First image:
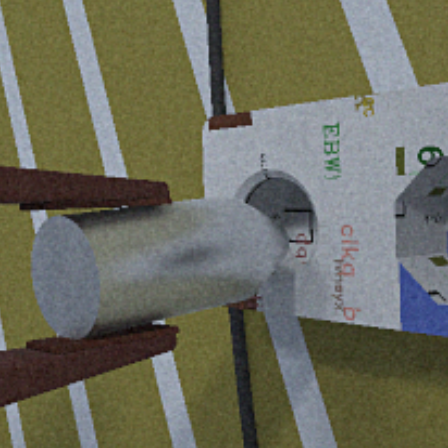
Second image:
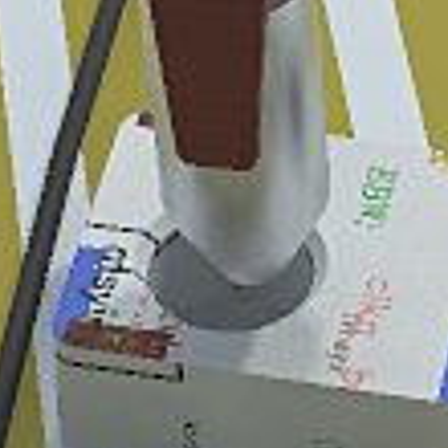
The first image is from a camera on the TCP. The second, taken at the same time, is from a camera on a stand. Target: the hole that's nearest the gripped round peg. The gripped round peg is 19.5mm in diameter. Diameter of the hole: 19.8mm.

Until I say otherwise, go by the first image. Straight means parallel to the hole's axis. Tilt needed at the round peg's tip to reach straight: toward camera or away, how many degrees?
Away, 2°

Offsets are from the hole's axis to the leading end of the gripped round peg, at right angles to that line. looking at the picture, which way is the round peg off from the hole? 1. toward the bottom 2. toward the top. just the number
1

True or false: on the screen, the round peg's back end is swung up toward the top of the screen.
False

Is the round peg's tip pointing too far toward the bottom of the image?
No

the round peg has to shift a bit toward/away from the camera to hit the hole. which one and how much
away, 3.0 mm

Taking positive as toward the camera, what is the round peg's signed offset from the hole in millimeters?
+3.0 mm

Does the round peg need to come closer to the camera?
No.
